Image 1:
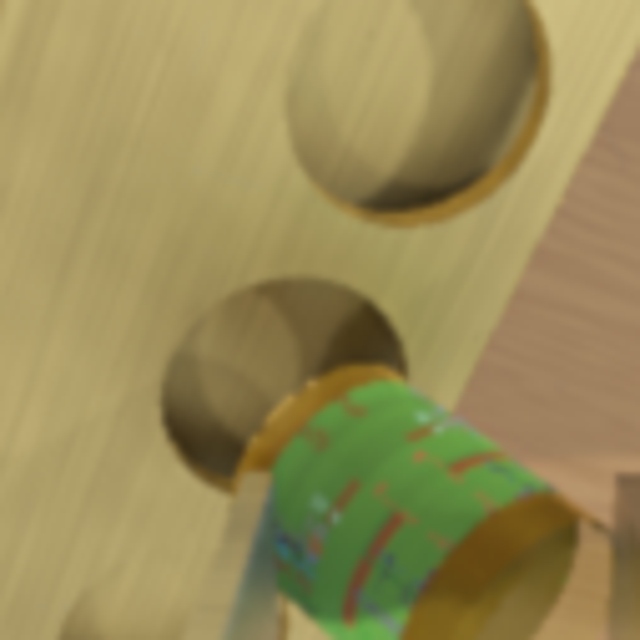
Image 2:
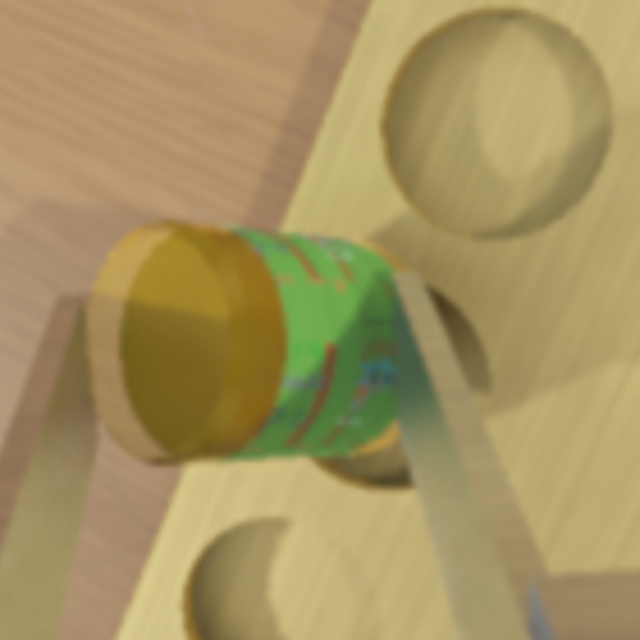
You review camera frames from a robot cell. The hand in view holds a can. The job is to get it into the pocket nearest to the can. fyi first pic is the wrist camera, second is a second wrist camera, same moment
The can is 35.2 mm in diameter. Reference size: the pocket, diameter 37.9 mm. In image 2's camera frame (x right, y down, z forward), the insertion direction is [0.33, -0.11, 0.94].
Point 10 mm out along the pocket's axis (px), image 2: (367, 392)
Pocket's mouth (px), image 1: (287, 394)
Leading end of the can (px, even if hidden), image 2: (356, 347)
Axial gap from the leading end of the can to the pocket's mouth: 8.8 mm
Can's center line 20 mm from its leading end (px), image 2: (275, 346)
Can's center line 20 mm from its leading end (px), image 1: (407, 537)

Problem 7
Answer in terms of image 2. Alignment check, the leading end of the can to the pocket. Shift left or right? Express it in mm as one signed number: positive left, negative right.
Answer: -2.3

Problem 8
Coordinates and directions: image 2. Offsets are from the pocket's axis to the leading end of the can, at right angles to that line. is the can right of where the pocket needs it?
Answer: no
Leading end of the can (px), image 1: (316, 465)
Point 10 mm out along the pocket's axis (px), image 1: (304, 429)
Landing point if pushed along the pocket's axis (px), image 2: (368, 342)
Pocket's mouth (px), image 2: (380, 384)

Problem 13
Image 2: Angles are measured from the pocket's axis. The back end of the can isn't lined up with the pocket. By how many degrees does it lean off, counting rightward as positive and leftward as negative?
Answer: -25°

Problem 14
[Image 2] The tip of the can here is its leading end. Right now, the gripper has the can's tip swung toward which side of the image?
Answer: Right

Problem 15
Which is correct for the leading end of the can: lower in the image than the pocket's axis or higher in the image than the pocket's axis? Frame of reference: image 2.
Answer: Higher

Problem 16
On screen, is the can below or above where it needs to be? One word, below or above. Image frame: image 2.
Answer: above
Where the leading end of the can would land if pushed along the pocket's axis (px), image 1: (301, 434)

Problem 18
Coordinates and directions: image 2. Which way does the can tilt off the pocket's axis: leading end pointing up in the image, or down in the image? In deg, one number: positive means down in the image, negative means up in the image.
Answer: 5

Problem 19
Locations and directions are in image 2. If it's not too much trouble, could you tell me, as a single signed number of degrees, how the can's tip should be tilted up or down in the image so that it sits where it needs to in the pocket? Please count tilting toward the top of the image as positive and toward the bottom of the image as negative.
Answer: +5°

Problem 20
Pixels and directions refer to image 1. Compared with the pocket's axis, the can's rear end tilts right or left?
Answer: Right

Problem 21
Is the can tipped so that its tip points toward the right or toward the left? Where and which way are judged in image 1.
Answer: Its tip points toward the left.
